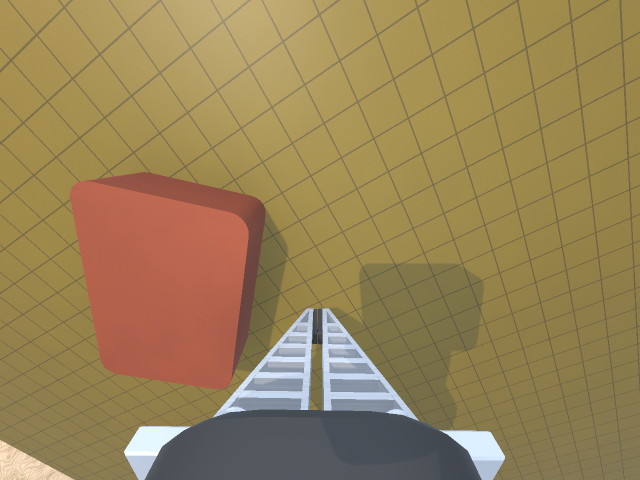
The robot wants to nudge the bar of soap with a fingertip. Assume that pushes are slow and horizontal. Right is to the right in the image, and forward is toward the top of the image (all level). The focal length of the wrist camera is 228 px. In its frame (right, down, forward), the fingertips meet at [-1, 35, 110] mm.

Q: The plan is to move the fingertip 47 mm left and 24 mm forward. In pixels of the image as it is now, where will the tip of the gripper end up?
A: [210, 270]

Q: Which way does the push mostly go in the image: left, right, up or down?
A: left

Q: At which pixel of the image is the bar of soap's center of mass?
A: [183, 287]

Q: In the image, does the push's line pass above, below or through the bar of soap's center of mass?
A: Above it

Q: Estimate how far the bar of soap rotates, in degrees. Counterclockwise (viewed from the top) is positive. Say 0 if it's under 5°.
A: 21

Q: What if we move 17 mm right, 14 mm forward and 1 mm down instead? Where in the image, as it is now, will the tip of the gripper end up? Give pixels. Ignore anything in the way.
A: [355, 287]
